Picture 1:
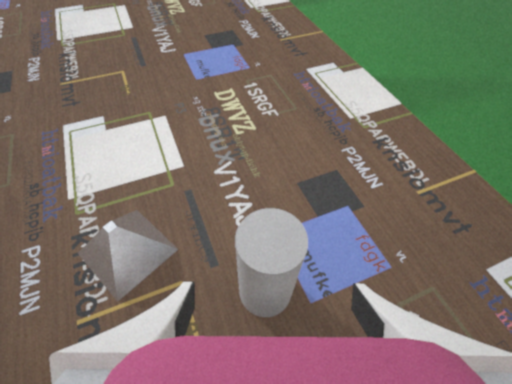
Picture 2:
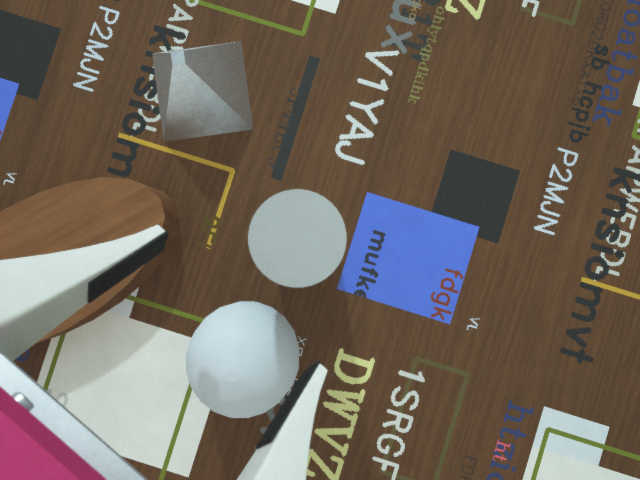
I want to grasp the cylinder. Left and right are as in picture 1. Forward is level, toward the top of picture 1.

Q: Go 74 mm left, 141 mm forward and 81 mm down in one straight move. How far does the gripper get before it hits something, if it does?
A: About 37 mm
